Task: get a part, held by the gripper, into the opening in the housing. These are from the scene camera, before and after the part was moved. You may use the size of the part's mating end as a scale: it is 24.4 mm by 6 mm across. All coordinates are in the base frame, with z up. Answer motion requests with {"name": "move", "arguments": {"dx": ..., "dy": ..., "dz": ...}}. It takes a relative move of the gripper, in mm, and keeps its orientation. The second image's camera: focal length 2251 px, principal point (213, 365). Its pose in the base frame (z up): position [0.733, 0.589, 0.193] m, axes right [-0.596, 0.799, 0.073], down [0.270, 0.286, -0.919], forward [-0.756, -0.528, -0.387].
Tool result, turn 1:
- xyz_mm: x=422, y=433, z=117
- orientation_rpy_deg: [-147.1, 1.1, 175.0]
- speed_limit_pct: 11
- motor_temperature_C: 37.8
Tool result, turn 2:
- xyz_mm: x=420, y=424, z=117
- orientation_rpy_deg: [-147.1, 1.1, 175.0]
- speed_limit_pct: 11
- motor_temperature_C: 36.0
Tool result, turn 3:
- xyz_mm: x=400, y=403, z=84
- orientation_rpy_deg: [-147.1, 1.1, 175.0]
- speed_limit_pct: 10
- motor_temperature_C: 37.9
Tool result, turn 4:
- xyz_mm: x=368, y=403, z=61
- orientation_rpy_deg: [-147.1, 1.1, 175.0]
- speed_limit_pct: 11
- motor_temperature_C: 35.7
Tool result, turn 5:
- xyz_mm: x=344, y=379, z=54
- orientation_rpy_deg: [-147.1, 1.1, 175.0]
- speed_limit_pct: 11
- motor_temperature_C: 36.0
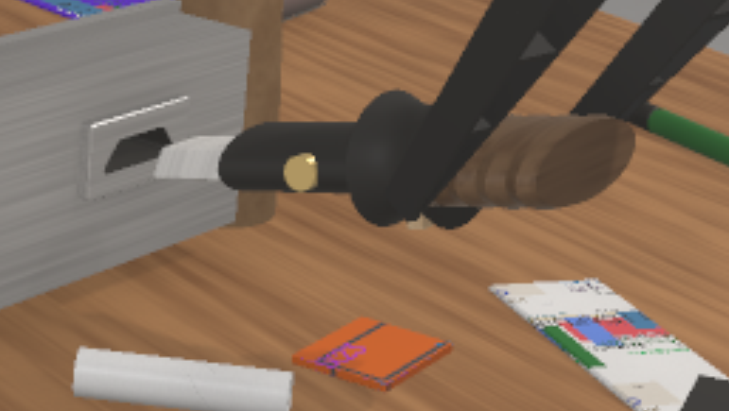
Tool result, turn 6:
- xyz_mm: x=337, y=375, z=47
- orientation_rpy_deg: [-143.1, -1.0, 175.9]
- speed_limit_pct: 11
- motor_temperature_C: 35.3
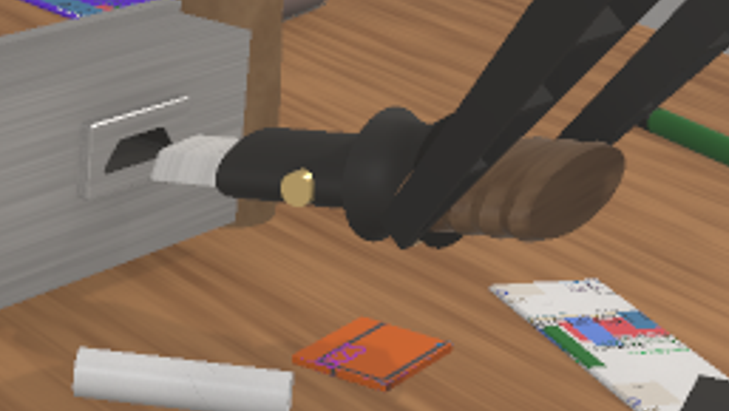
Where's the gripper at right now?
x=337, y=375, z=47

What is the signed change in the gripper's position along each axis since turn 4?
x=-31, y=-28, z=-14

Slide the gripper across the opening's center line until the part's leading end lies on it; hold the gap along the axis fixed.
{"name": "move", "arguments": {"dx": -3, "dy": 0, "dz": -2}}
